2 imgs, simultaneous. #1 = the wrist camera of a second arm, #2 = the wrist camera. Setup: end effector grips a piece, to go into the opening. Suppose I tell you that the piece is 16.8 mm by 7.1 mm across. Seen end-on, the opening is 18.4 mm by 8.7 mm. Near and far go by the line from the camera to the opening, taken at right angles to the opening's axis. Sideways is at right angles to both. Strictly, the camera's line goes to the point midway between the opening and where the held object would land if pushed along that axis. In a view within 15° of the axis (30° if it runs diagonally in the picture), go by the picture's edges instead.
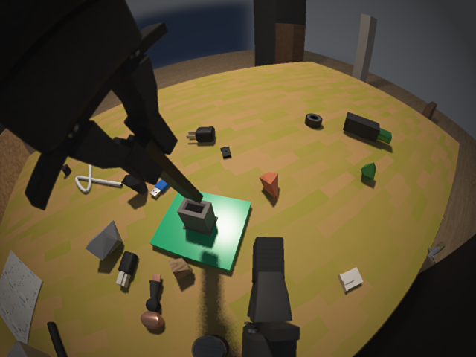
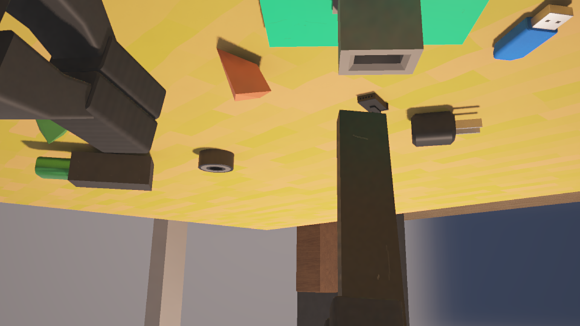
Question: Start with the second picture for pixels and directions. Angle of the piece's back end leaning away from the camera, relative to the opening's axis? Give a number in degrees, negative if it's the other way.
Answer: -21

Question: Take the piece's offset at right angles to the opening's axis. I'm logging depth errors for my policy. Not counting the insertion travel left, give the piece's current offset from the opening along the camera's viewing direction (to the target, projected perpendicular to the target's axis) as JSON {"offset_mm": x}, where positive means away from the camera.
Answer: {"offset_mm": -5}

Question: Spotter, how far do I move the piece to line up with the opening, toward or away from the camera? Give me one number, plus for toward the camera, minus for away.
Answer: -5 mm

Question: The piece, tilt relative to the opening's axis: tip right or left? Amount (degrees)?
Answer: left, 1 deg

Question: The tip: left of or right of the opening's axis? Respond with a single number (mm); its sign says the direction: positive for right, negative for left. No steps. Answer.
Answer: -7

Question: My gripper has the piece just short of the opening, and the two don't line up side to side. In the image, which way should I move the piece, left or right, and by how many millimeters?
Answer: Right, 7 mm

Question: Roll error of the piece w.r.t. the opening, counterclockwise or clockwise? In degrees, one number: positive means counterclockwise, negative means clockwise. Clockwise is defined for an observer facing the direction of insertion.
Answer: -6

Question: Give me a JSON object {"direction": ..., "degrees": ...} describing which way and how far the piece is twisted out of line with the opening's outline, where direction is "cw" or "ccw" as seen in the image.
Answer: {"direction": "cw", "degrees": 6}
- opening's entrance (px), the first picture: [193, 206]
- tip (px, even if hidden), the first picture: [193, 196]
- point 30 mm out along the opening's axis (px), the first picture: [186, 186]
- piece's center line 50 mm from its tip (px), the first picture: [167, 173]
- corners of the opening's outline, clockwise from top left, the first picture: [187, 201], [204, 205], [200, 212], [184, 208]
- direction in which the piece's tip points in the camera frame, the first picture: [0.12, 0.38, 0.92]
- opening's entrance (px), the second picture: [378, 63]
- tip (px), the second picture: [360, 117]
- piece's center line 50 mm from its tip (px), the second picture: [367, 244]
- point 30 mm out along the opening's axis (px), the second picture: [381, 137]
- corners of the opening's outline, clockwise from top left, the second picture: [355, 57], [405, 57], [400, 68], [353, 68]
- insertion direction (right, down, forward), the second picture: [0.01, -0.97, 0.25]
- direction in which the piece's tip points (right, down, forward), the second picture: [0.05, -0.81, 0.58]
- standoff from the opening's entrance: 23 mm
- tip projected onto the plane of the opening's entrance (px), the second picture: [359, 58]
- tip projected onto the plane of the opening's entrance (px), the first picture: [199, 211]
